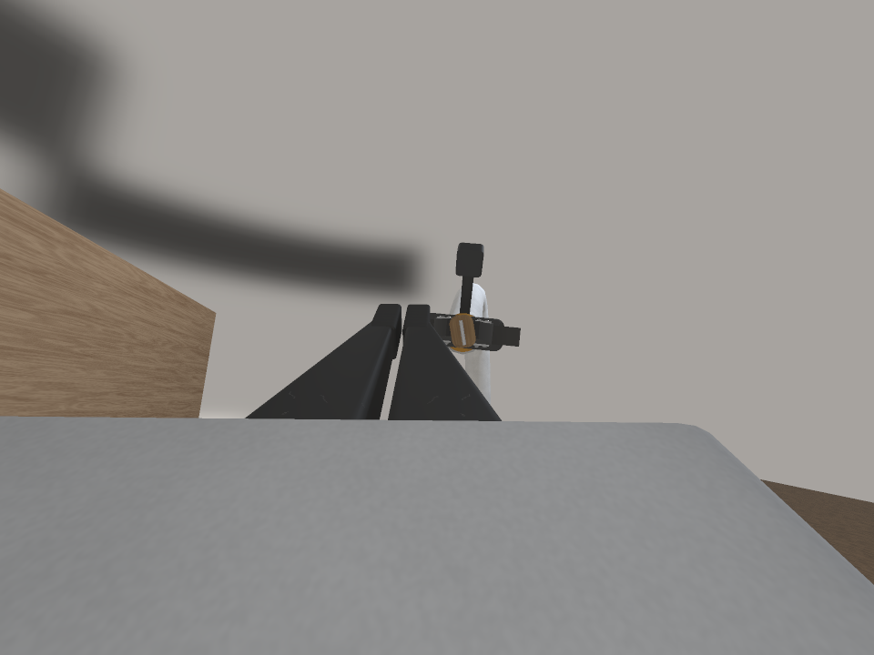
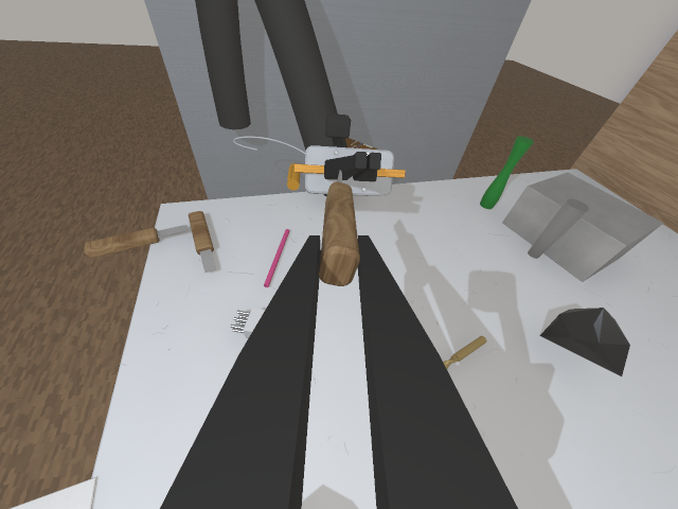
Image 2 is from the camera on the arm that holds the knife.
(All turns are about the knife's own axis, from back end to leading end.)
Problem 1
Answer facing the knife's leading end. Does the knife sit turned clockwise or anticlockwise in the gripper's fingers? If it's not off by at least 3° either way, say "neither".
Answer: Anticlockwise
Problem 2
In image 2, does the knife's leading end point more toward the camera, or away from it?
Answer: Away
